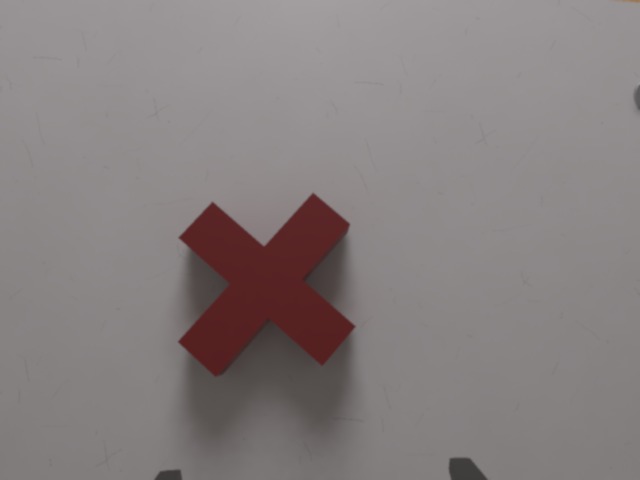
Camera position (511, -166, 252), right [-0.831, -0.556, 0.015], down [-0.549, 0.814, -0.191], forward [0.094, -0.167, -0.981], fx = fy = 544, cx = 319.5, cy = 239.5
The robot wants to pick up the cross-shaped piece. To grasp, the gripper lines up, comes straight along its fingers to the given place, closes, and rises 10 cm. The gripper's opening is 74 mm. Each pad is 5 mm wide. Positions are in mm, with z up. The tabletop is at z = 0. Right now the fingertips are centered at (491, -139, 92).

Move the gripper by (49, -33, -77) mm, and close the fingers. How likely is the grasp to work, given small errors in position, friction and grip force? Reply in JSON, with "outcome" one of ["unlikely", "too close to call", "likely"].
{"outcome": "unlikely"}
